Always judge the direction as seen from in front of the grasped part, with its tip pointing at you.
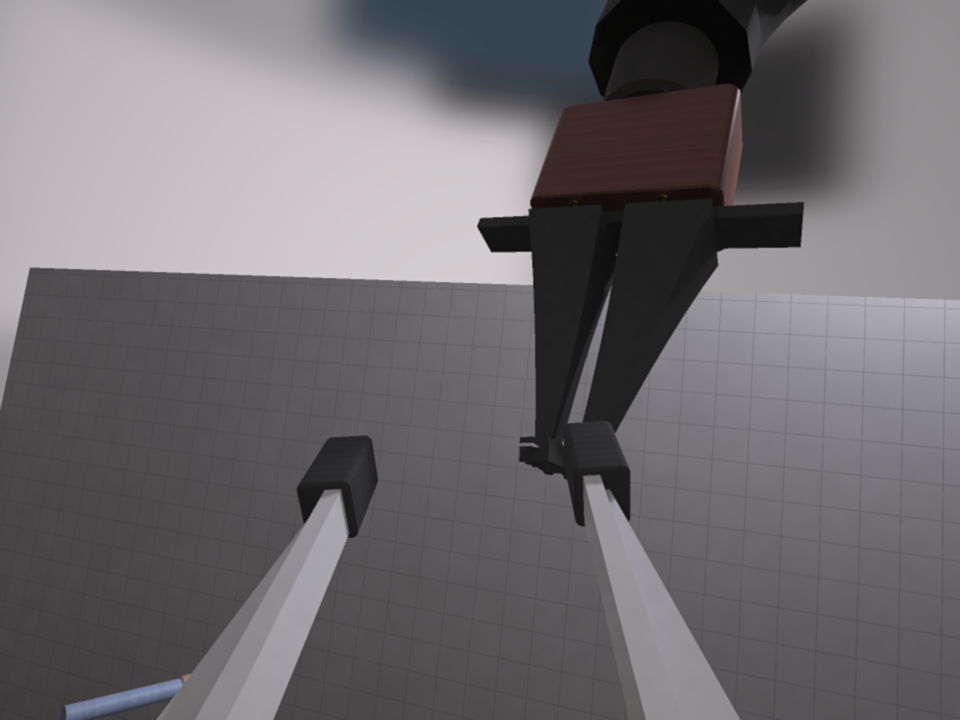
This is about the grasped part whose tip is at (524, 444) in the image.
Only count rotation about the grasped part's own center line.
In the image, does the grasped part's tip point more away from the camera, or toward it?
toward
